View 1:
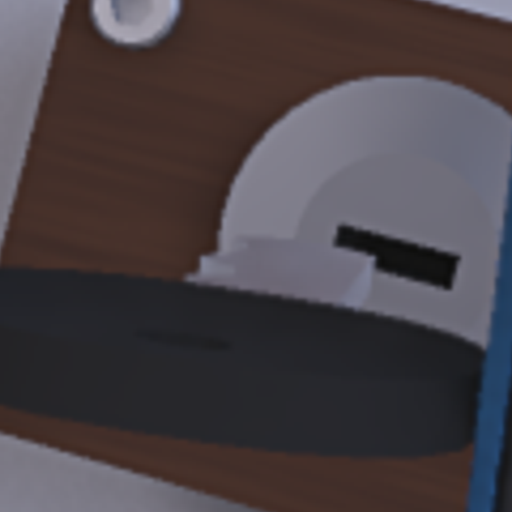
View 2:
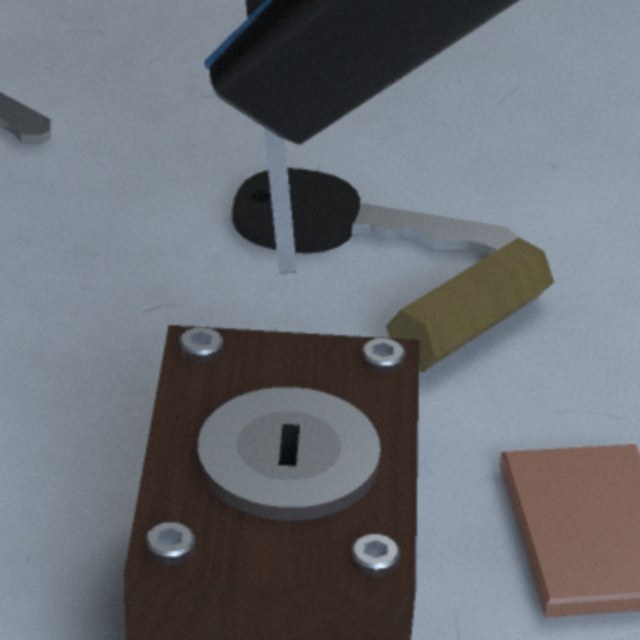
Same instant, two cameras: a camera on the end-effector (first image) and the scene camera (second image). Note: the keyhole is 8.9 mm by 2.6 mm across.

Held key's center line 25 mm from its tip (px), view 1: [254, 306]
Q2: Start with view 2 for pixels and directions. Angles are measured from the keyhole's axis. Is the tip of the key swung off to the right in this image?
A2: Yes.
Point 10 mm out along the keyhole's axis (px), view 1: [370, 252]
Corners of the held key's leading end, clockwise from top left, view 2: [278, 260], [295, 259], [296, 272], [279, 274]
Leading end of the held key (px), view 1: [303, 259]
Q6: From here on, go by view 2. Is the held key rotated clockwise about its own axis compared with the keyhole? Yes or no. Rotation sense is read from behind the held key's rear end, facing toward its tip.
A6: No
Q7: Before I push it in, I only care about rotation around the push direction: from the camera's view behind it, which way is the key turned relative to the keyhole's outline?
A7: Counterclockwise
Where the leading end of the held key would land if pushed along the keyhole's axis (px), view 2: [281, 444]
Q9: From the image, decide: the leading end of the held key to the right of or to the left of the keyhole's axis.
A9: Left
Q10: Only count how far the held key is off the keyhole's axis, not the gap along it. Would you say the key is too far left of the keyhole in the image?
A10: Yes
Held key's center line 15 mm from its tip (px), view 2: [279, 178]
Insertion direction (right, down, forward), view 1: [0.23, 0.03, 0.97]
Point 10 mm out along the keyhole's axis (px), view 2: [291, 389]
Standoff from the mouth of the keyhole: 30.6 mm
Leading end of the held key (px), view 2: [287, 266]
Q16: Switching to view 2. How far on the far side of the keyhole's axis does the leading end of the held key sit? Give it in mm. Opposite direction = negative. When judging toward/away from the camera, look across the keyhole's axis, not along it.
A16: 0.1
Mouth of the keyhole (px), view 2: [289, 445]
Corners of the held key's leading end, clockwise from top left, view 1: [285, 238], [327, 244], [322, 281], [280, 274]
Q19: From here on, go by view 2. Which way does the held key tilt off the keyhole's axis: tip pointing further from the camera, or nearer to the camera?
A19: Further
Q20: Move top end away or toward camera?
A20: away
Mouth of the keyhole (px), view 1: [394, 256]
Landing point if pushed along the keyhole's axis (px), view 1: [390, 271]
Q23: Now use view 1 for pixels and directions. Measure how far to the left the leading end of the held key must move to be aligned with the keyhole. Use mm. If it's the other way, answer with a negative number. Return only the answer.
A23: -0.3
